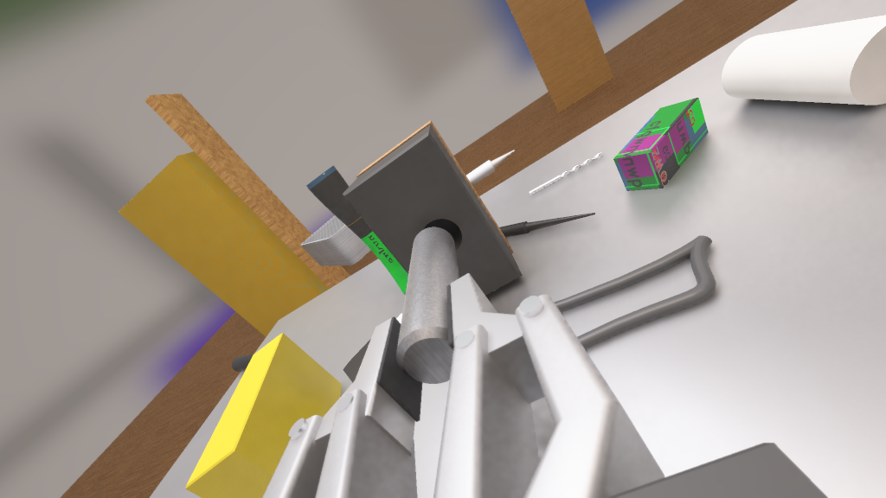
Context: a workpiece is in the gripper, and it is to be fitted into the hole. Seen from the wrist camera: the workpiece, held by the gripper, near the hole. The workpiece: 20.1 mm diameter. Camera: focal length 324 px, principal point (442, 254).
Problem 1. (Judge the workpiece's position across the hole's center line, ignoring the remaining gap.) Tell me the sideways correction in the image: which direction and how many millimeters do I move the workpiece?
Right, 4 mm
